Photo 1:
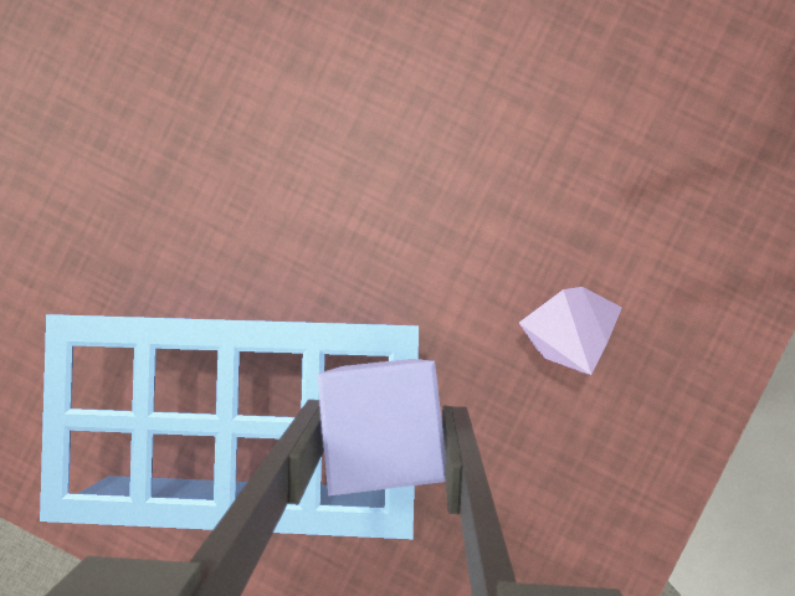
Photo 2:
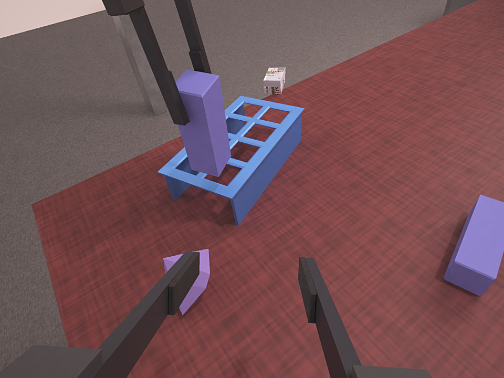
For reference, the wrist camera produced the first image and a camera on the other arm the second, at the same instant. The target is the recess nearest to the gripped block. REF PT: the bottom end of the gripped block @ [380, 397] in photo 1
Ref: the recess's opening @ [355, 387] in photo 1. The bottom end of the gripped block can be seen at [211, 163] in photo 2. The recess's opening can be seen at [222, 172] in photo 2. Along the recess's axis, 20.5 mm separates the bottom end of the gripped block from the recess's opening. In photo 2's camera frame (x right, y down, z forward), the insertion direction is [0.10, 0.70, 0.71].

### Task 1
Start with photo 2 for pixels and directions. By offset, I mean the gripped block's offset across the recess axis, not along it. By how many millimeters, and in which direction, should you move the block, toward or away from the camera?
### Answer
8.8 mm away from the camera
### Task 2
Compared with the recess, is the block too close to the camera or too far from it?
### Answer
Too close
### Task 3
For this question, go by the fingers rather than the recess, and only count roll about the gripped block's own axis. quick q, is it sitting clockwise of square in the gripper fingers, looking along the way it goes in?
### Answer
no
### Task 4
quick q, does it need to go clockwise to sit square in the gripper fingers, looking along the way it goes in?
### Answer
yes
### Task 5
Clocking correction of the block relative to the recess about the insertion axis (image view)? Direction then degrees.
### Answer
CW 8 deg
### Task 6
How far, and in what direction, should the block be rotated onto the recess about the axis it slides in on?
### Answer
8 degrees clockwise
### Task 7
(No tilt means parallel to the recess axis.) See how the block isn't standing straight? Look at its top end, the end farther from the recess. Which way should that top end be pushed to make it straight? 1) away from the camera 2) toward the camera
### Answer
1
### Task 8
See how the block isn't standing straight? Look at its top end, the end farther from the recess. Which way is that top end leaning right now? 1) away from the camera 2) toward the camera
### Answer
2
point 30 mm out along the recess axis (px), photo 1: [345, 402]
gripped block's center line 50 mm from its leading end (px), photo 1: [381, 412]
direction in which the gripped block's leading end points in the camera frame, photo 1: [-0.04, 0.11, 0.99]
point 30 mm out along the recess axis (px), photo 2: [217, 147]
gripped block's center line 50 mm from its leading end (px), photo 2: [201, 118]
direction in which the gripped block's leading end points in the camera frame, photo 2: [0.04, 0.62, 0.79]
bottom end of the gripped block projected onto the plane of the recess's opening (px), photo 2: [216, 180]
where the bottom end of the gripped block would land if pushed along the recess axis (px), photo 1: [384, 388]
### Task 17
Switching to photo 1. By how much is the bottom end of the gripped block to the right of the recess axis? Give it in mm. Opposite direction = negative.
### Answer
11.8
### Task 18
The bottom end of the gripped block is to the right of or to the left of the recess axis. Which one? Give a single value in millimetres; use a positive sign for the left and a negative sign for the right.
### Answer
-11.8
